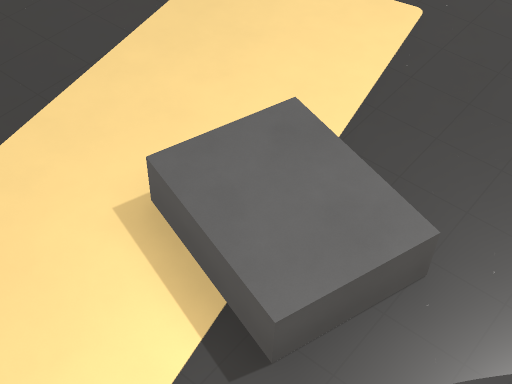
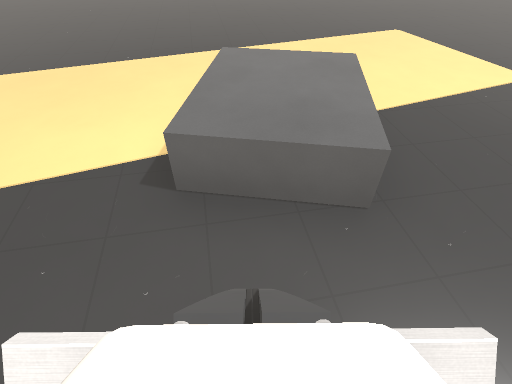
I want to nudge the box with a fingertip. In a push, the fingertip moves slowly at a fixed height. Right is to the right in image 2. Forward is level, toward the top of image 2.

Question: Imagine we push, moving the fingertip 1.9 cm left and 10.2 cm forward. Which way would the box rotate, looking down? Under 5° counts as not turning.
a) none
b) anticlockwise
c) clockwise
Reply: c

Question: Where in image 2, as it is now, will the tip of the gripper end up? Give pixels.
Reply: [225, 150]

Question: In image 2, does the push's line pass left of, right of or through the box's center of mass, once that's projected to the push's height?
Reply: Left of it

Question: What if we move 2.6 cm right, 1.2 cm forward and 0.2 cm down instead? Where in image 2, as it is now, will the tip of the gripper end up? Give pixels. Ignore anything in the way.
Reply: [310, 269]

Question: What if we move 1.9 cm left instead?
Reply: [204, 293]

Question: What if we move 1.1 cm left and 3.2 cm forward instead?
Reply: [230, 231]
